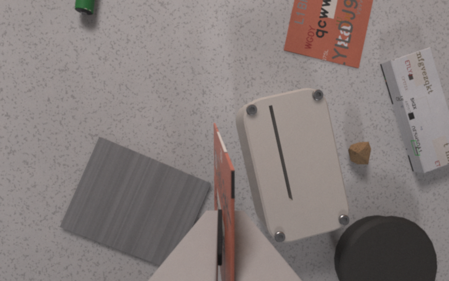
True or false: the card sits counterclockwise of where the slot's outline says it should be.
False.
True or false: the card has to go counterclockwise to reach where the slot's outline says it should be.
True.
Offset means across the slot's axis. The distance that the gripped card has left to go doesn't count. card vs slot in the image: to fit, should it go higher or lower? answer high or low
high
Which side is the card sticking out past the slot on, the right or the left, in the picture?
left
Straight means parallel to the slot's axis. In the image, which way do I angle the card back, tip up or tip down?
Tip down
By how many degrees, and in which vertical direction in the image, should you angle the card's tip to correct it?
9° down
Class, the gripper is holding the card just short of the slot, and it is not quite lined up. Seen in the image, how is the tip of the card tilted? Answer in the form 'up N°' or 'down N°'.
up 9°
